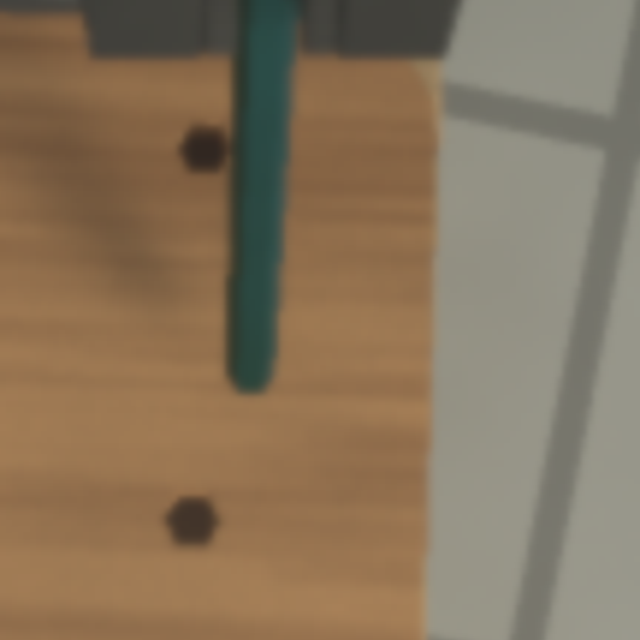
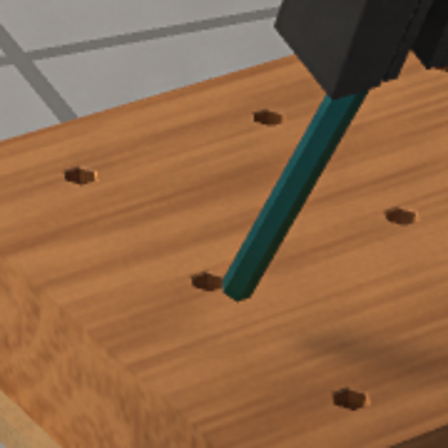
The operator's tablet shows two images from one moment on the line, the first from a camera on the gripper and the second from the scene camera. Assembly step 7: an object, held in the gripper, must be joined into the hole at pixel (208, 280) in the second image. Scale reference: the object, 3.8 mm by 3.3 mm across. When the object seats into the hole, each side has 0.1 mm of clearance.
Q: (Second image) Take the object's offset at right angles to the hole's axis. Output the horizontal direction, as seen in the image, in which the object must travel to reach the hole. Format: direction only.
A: left
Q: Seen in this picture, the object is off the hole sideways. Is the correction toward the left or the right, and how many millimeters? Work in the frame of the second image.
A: Toward the left, 3.2 mm
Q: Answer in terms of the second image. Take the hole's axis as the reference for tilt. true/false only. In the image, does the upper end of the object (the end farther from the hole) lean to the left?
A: false
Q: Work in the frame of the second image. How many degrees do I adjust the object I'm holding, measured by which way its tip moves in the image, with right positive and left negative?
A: 16.8°
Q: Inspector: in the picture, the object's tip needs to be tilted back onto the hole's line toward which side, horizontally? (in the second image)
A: Right
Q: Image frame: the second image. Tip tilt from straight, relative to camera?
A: 19.4° away from the camera.
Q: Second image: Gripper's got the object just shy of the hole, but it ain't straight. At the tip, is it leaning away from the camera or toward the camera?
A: Away
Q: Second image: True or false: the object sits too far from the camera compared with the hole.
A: False
